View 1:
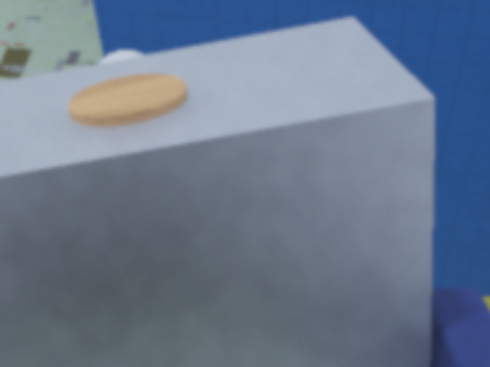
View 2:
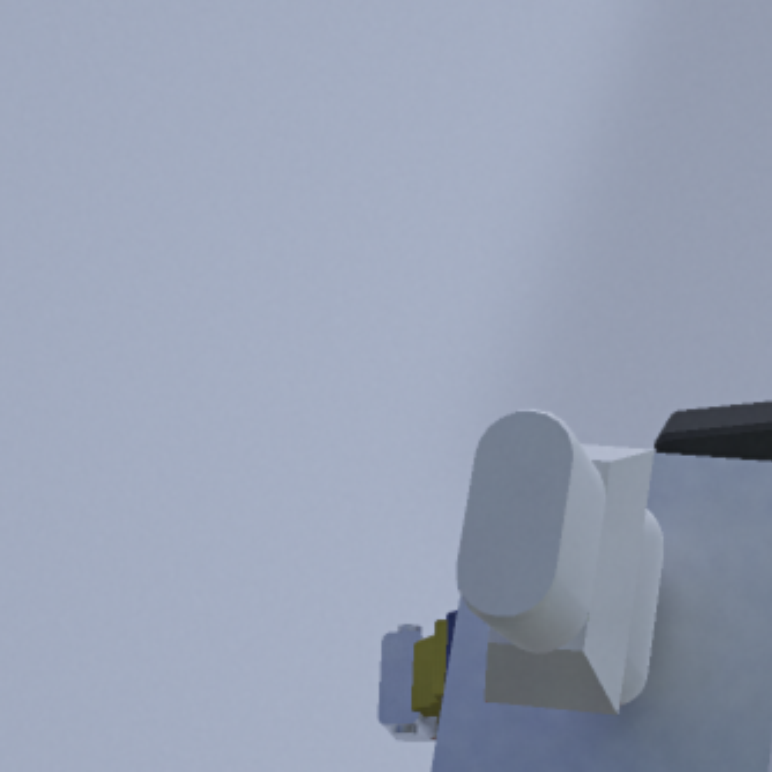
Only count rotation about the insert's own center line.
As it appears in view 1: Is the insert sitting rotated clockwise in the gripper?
no

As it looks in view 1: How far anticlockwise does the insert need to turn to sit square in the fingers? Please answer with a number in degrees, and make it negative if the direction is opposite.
-8

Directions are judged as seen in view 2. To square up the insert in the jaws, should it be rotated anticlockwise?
yes

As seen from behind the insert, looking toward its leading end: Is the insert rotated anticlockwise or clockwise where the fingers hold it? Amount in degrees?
8° anticlockwise

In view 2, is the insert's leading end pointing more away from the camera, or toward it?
toward
